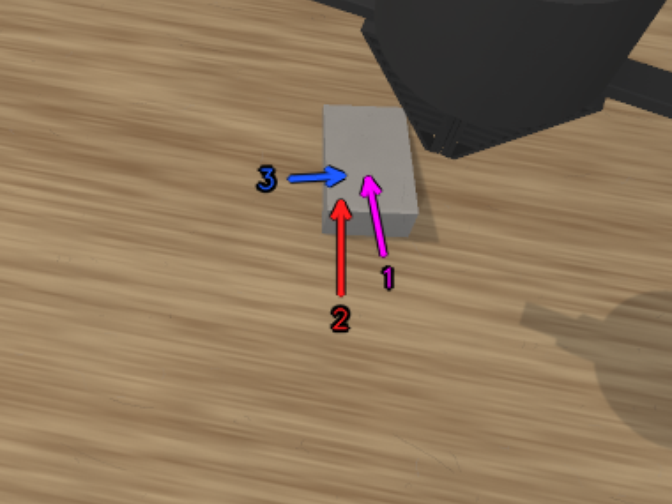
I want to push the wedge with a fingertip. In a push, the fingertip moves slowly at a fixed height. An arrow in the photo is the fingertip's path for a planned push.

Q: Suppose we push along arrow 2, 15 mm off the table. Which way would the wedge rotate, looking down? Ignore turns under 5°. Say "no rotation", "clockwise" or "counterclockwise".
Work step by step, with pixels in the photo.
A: The push goes from (340, 293) to (340, 202).
In the photo, it goes mostly up.
The center of mass is at (366, 179). Projected to the push's height, it's at (368, 175).
The push's line passes left of the center of mass.
Pushing up, left of the center of mass, turns it clockwise.
Answer: clockwise
